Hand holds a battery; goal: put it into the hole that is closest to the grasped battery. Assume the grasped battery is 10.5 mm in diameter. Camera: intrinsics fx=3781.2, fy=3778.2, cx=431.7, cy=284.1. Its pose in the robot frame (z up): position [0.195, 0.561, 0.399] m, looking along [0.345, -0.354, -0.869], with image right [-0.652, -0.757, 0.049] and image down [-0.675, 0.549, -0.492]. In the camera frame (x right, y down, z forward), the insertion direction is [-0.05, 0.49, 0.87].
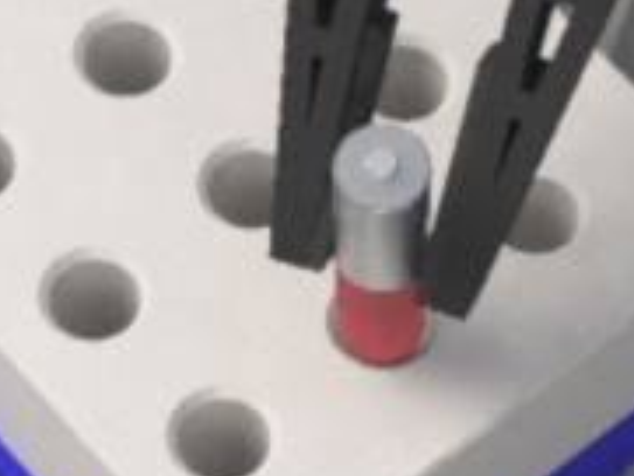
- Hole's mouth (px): (382, 320)
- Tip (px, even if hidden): (380, 321)
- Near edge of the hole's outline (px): (379, 361)
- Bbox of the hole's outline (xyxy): [335, 280, 428, 361]
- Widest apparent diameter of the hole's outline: 93 px
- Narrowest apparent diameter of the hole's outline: 81 px
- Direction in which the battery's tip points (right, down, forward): [-0.02, 0.38, 0.93]
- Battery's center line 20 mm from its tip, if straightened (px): (387, 234)
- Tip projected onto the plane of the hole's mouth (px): (380, 328)
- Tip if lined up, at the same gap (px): (382, 313)
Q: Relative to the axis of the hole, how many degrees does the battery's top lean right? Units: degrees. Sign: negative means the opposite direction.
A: -1
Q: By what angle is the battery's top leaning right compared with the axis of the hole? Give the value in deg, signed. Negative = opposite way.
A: -1
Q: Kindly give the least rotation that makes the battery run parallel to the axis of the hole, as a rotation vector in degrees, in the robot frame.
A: [6, 4, 0]
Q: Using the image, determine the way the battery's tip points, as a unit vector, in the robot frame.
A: [0.07, -0.11, -0.99]
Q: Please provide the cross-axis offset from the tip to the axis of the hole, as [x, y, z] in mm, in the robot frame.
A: [0.6, -0.9, 0.0]
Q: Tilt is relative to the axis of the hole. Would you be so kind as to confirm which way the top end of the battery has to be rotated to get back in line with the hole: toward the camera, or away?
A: Away
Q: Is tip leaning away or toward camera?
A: away
